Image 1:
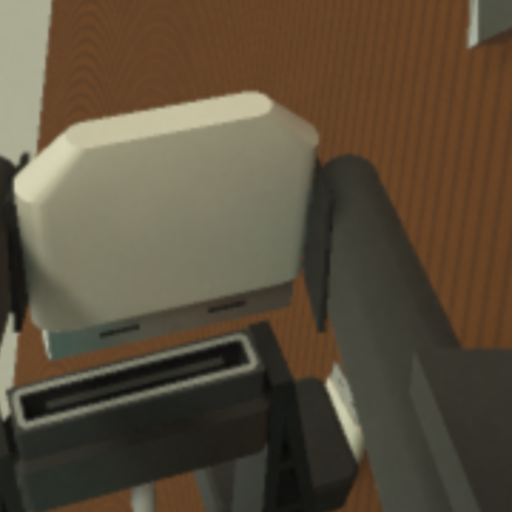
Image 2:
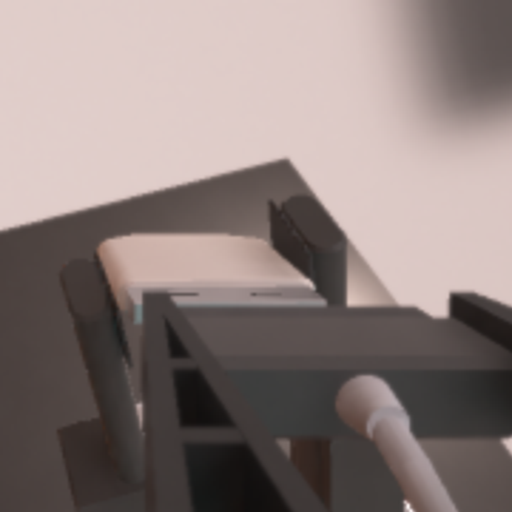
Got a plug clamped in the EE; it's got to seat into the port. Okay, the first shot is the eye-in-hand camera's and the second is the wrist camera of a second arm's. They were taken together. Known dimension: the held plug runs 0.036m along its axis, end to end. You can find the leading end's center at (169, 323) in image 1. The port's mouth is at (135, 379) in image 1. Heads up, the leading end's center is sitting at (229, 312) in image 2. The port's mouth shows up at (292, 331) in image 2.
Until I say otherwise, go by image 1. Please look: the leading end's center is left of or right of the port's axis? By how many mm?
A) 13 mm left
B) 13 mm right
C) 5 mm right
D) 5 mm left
C
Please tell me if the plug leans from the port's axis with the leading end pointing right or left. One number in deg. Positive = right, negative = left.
-1
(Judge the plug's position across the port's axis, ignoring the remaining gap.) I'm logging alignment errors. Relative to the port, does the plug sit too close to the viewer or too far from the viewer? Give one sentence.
It sits too close to the viewer.
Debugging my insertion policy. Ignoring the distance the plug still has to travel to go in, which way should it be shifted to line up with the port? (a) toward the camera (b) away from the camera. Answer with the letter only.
b
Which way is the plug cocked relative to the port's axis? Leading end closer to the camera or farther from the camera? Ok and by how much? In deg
Closer, 5°
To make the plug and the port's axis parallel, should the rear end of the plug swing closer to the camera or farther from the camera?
Closer
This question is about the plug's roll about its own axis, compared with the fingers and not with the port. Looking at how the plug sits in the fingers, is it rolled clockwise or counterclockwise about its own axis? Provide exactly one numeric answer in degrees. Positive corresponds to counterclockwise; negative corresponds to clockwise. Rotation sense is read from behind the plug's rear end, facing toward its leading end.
17
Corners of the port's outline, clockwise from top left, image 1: (18, 395), (241, 338), (251, 364), (24, 422)
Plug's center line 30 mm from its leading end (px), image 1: (169, 158)
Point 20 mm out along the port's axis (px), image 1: (130, 300)
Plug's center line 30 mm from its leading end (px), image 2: (183, 253)
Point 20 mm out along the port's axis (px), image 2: (250, 290)
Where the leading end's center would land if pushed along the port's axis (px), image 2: (261, 349)
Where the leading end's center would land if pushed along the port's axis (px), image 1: (170, 388)
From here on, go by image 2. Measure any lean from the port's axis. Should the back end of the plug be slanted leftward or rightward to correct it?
It should be slanted rightward.
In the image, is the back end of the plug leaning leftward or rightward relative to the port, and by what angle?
Leftward, 2°
